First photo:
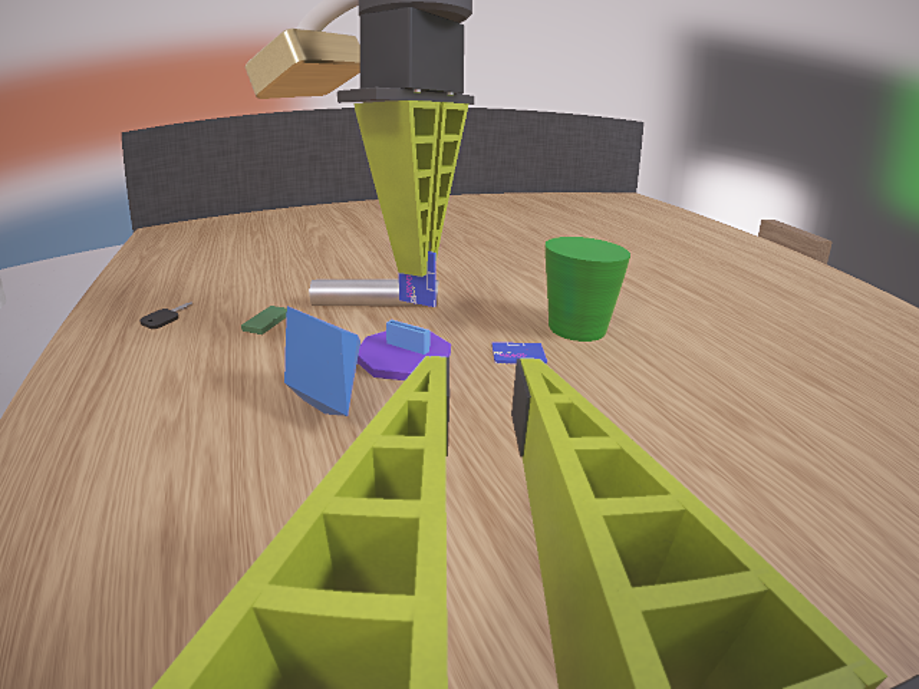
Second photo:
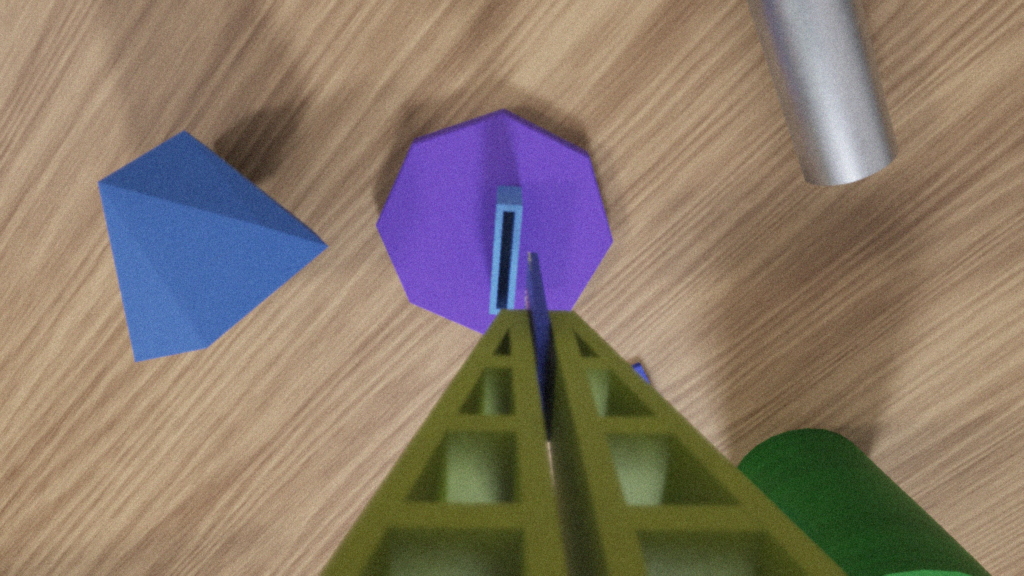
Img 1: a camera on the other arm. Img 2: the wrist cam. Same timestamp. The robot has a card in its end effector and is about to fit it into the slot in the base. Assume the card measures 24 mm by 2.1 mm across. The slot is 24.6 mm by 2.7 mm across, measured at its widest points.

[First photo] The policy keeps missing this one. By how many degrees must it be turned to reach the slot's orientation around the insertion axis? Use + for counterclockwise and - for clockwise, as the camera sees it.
-2°
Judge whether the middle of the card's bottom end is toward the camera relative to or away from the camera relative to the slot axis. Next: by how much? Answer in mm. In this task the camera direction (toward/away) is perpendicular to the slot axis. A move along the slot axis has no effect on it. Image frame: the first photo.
away, 3 mm
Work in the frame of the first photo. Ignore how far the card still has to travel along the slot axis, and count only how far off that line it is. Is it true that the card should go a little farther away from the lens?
No
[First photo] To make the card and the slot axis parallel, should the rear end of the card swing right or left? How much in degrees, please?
right, 1 degree
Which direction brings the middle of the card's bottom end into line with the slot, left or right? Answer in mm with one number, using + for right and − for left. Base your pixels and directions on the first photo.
-6
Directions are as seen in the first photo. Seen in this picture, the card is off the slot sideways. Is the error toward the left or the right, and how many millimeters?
Toward the right, 6 mm
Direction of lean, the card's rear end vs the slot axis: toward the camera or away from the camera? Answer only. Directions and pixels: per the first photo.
away
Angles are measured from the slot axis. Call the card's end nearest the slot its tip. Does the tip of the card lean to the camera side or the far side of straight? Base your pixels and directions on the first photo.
It leans to the camera side, by 2°.
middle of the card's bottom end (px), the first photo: [417, 303]
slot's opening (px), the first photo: [407, 326]
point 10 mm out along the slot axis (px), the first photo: [407, 310]
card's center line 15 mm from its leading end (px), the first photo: [416, 278]
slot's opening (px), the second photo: [505, 262]
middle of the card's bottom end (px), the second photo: [529, 304]
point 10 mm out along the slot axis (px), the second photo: [505, 280]
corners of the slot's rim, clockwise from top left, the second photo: [503, 210], [515, 211], [507, 309], [495, 308]
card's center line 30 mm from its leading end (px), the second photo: [538, 378]
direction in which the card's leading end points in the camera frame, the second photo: [-0.02, -0.42, 0.91]
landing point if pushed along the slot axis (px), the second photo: [527, 277]
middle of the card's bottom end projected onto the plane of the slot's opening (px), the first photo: [417, 324]
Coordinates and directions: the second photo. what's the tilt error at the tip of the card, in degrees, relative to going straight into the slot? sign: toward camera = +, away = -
-2°
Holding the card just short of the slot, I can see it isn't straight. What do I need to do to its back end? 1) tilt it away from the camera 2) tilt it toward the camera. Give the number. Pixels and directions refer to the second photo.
1
